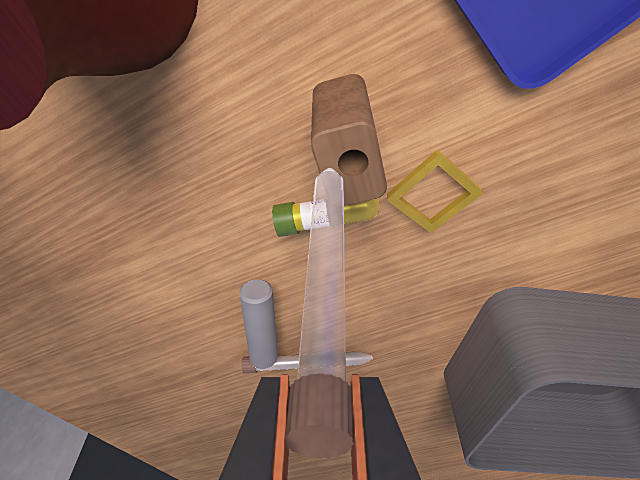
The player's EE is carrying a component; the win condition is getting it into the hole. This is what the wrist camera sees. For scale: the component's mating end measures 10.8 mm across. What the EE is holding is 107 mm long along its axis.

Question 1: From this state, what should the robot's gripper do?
Tilt the component's tail end 3 deg away from the viewer, pivoting on its leading end. Shift the component 1.0 cm to the right and 0.2 cm away from the viewer. Then slide it straight in.
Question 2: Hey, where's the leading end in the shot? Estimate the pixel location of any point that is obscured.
(329, 170)
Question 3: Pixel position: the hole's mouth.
(353, 163)
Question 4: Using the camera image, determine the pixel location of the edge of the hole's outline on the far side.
(353, 176)
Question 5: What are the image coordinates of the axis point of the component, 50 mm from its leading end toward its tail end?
(326, 252)
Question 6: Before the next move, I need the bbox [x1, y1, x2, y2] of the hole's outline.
[338, 149, 368, 176]
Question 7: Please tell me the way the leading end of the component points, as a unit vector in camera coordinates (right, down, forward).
[0.04, -0.62, 0.78]
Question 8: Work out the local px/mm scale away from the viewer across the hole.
2.1
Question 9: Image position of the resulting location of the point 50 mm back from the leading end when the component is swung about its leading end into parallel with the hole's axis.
(332, 257)
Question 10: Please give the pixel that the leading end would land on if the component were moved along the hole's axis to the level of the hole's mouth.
(329, 161)
